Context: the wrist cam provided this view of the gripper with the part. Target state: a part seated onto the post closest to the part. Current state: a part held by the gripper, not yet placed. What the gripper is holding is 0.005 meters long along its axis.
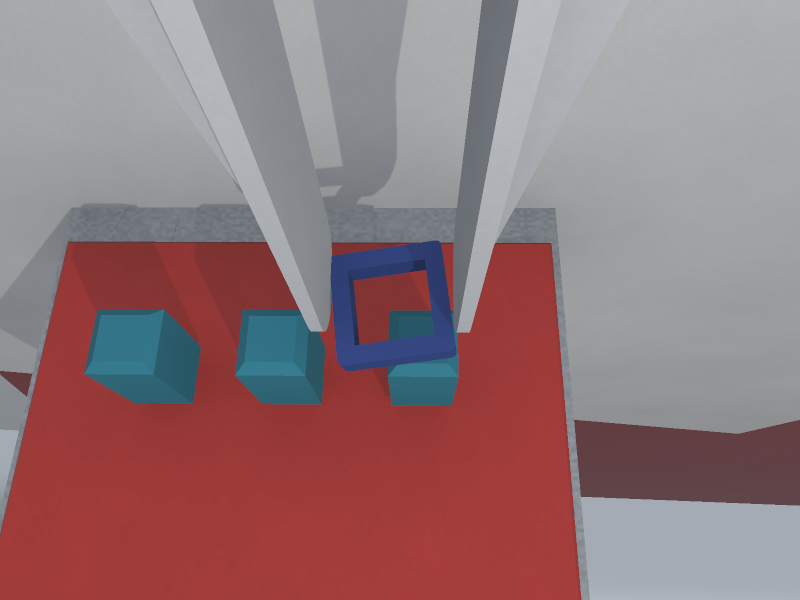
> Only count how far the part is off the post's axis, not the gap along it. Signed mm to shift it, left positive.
-5.3 mm

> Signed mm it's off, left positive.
5.3 mm

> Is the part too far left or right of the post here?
left

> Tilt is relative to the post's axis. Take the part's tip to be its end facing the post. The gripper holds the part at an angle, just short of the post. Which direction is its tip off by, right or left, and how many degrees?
Right, 6 degrees

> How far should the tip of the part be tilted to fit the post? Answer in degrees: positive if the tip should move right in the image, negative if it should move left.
-6°

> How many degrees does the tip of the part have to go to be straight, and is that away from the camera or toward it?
4°, toward the camera

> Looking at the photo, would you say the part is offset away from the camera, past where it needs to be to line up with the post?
Yes

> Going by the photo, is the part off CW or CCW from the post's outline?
It's off 7° CCW.

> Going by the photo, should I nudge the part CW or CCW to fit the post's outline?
Nudge it 7° CW.

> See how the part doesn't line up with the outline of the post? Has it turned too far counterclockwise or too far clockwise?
counterclockwise

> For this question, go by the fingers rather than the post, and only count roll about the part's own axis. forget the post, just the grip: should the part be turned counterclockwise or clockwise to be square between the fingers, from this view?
clockwise

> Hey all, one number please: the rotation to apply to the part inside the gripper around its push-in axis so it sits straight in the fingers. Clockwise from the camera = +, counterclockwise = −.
7°

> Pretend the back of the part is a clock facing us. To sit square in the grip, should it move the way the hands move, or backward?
It should move the way the hands move, 7°.
